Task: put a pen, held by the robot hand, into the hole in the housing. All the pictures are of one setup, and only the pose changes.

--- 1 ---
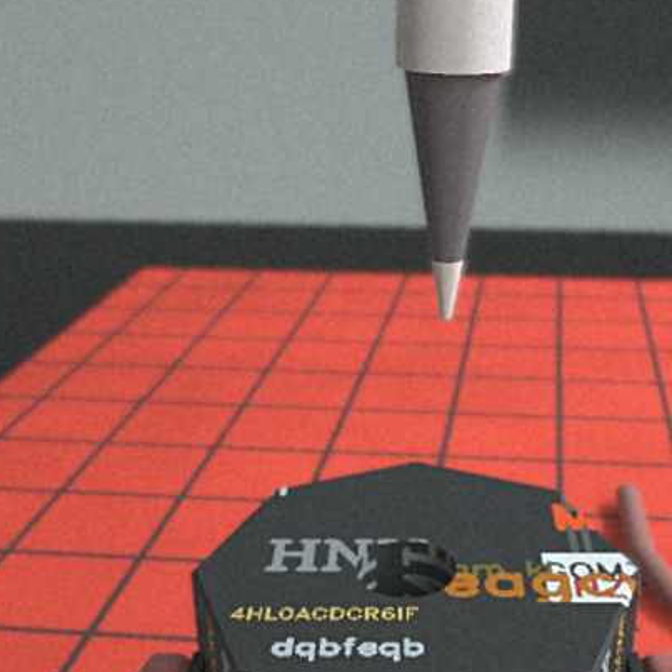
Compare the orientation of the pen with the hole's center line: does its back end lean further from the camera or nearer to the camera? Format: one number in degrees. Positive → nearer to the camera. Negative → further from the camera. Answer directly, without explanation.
-4

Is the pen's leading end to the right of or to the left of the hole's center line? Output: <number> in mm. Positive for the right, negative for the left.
4.0
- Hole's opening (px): [406, 568]
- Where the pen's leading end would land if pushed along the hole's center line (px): [442, 563]

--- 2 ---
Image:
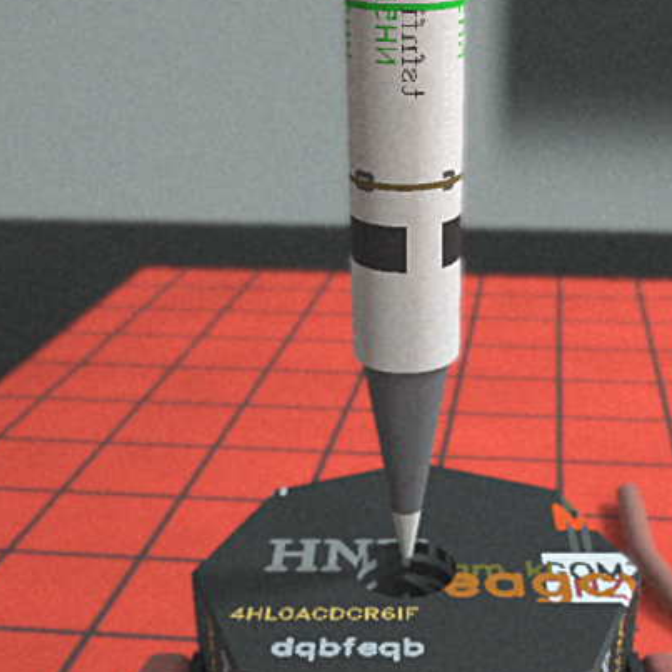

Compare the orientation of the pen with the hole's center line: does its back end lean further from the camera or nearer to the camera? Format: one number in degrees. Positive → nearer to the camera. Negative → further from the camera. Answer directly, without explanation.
0

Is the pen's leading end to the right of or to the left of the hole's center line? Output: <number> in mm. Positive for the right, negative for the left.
0.0
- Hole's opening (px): [406, 568]
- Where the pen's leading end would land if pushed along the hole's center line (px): [406, 568]

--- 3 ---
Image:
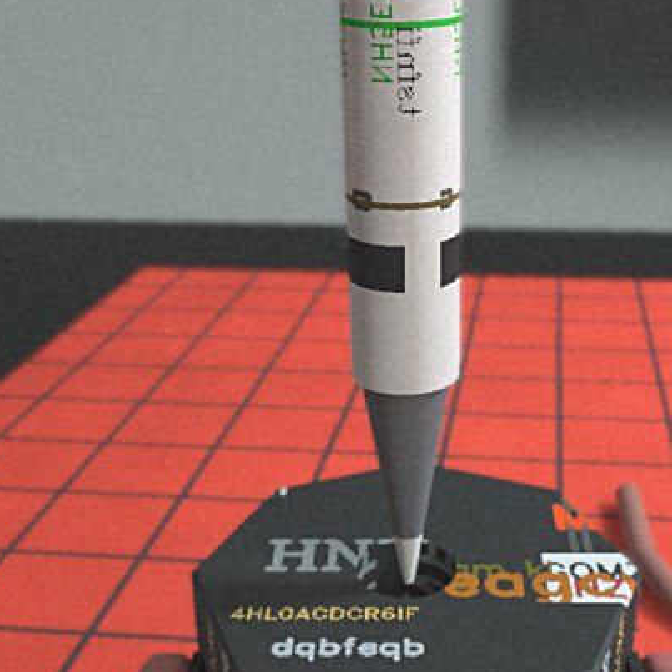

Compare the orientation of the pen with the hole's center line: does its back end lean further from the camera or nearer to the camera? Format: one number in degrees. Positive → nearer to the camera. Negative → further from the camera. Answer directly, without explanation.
-1

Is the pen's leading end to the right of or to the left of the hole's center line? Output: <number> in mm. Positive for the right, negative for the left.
0.2
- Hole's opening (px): [406, 568]
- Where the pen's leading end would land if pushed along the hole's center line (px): [408, 583]

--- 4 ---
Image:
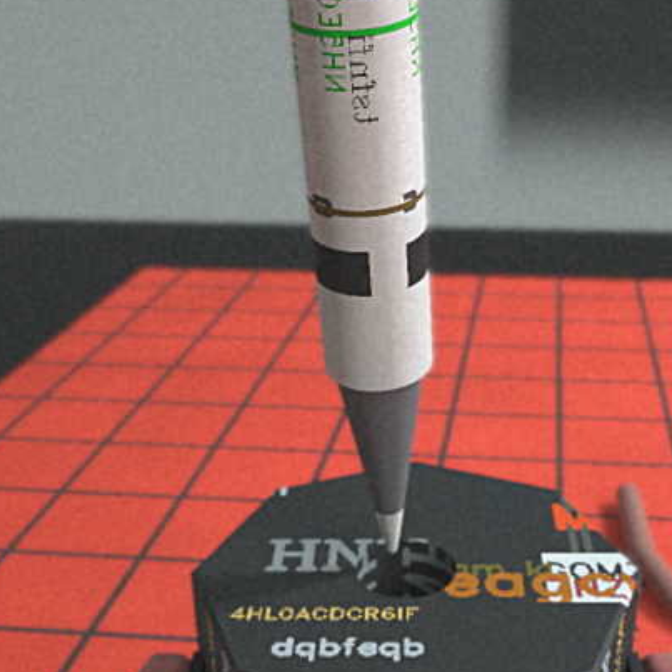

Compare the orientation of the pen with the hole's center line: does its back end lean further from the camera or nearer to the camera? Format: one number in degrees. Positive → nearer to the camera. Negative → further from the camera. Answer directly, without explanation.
8

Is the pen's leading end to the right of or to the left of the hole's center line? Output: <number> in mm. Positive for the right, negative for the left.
-1.6
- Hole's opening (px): [406, 568]
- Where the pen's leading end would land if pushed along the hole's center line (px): [392, 565]

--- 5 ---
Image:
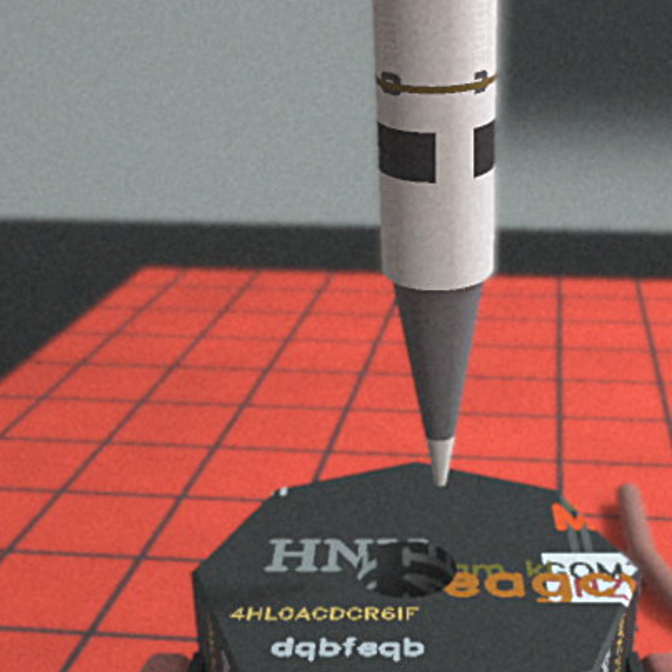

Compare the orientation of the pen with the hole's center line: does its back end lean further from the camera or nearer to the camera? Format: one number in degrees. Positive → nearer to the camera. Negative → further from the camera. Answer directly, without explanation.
3

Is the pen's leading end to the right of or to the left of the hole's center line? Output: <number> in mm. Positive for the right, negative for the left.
3.6
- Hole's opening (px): [406, 568]
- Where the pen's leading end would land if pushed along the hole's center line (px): [439, 574]

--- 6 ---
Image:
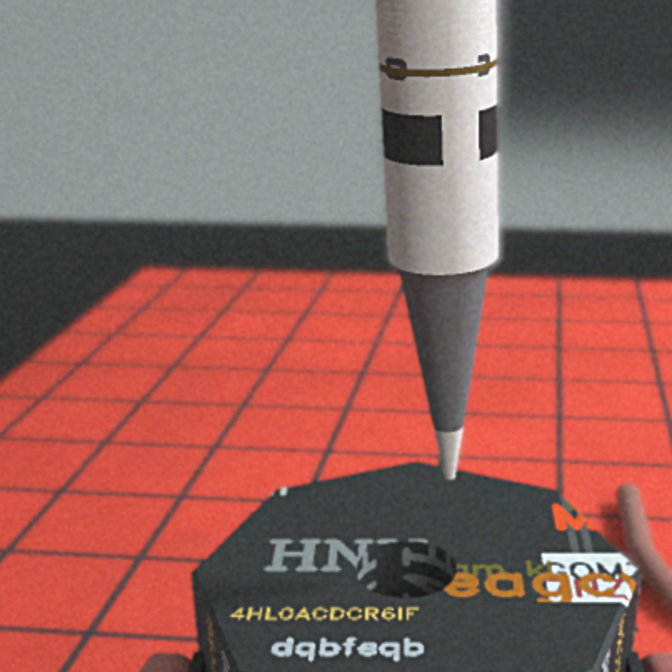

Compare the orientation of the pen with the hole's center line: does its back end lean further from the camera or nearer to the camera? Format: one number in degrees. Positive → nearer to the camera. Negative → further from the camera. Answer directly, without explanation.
0

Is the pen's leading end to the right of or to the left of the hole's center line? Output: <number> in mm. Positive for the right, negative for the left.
4.6
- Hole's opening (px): [406, 568]
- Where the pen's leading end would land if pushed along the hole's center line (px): [448, 572]

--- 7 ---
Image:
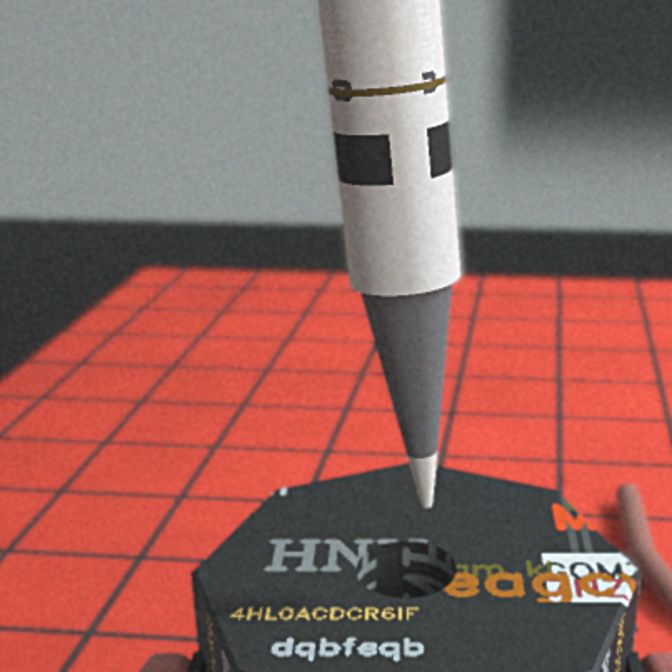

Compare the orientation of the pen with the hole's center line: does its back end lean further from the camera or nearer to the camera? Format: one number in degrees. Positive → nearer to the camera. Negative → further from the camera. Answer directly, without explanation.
-4

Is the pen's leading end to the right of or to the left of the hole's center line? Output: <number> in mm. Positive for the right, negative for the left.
2.2
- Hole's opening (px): [406, 568]
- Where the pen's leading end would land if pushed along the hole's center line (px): [426, 589]

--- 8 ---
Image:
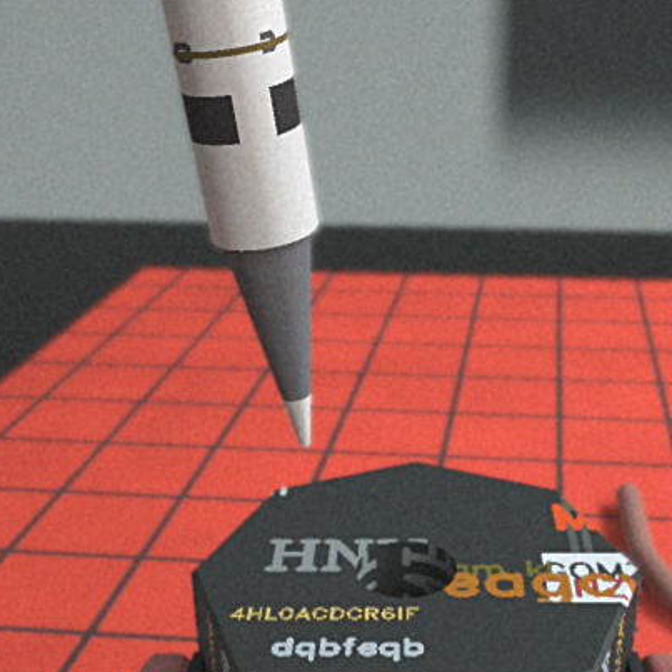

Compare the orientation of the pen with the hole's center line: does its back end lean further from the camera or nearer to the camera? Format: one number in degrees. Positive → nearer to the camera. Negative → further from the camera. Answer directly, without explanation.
1

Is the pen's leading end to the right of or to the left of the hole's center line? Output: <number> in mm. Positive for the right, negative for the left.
-10.7
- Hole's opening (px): [406, 568]
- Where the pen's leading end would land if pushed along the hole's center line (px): [309, 550]
